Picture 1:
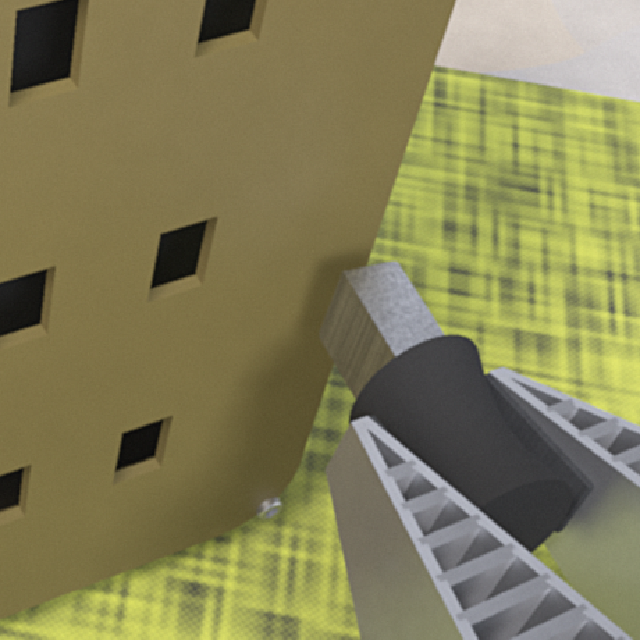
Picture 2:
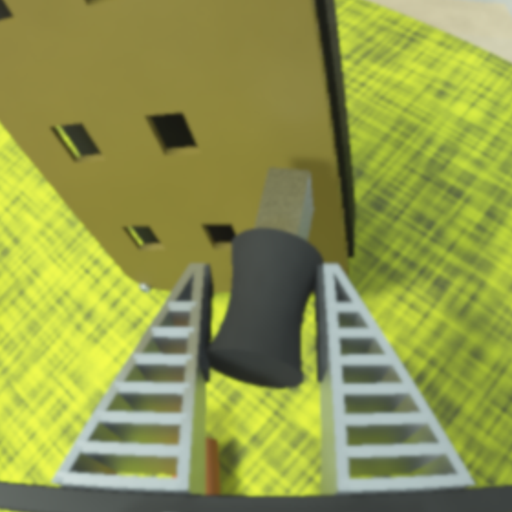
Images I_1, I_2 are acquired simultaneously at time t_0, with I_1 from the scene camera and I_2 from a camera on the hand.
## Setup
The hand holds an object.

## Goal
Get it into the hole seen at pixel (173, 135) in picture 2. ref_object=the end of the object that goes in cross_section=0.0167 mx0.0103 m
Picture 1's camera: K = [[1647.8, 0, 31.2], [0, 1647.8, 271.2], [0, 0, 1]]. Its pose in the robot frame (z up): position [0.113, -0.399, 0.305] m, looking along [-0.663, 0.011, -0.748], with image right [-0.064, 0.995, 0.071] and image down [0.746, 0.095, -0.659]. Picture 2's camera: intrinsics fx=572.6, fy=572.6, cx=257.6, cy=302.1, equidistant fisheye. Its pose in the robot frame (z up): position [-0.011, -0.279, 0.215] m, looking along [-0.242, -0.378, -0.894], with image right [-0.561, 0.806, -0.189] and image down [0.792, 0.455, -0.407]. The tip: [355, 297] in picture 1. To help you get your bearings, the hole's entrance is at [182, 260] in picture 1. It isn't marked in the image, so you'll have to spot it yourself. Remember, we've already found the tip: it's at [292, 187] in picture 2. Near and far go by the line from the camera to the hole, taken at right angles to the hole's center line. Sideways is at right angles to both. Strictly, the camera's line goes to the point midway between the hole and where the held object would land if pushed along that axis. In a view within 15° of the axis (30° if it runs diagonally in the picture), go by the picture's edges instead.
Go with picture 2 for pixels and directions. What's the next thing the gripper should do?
Tilt the object's tail end 5 deg to the right, pivoting on its tip. Turn it 3 deg anticlockwise, as seen from its tail end. Shift the object 32.8 mm to the left and 1.5 mm toward the viewer. Then push it straight in.
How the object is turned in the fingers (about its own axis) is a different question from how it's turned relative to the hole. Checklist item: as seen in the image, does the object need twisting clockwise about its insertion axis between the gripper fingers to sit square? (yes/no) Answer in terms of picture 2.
Yes
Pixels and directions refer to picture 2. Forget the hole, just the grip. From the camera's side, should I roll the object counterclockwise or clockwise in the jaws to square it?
clockwise
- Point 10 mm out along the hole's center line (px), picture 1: [211, 303]
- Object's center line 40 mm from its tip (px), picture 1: [471, 484]
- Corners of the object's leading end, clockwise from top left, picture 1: [342, 271], [393, 261], [368, 322], [319, 332]
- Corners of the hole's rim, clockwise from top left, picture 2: [144, 115], [182, 112], [201, 153], [164, 155]
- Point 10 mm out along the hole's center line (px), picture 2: [166, 164]
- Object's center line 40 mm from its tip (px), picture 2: [262, 331]
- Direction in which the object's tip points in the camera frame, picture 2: [0.20, -0.91, 0.37]
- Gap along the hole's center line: 9.8 mm
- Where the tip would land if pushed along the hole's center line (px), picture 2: [295, 157]
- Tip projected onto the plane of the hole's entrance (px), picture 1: [325, 257]
